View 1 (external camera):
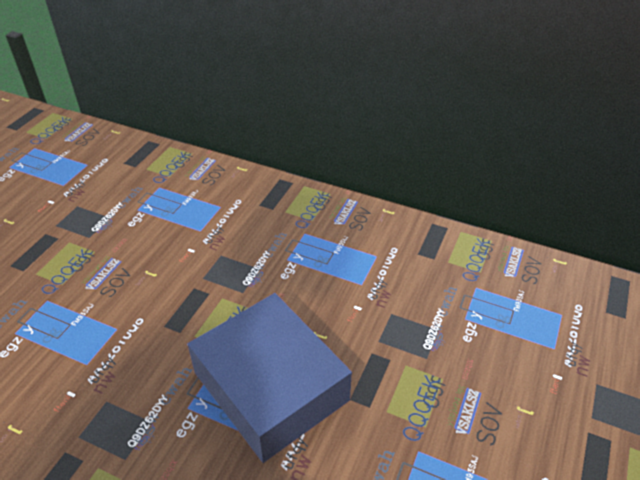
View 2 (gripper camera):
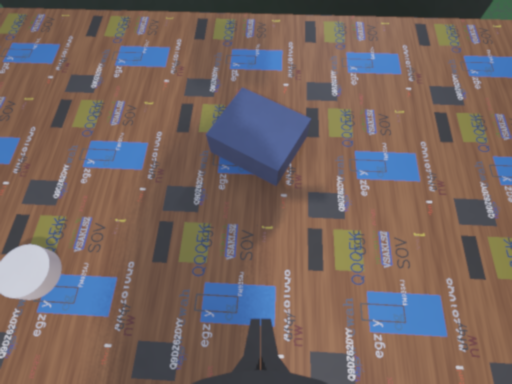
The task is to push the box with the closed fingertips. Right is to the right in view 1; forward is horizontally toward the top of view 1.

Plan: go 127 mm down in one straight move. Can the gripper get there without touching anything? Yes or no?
Yes
